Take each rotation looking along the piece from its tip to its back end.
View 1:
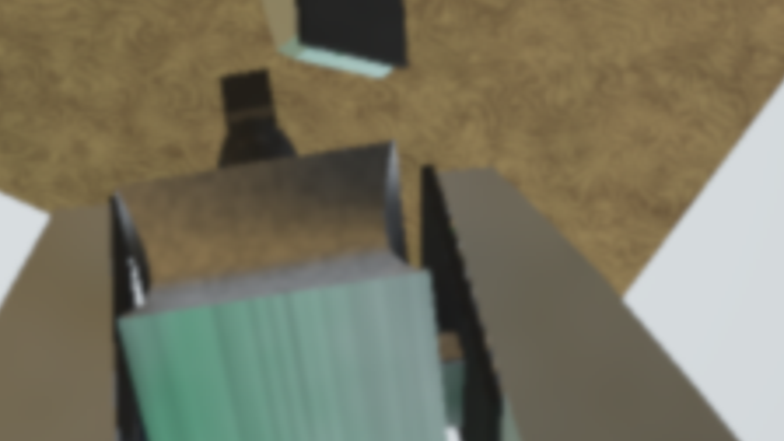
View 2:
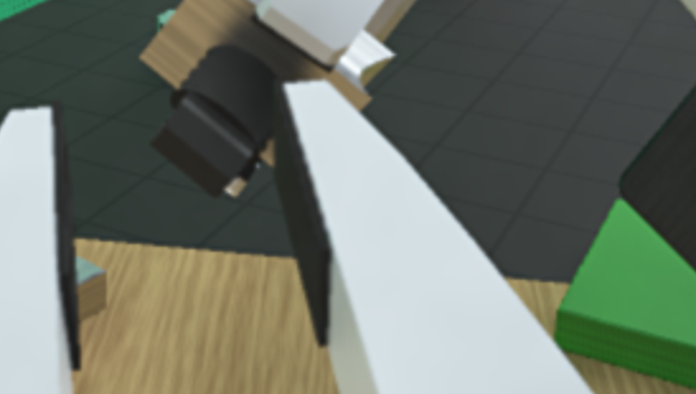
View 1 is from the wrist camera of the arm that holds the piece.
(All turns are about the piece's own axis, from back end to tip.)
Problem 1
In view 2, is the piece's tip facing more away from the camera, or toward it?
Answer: Toward
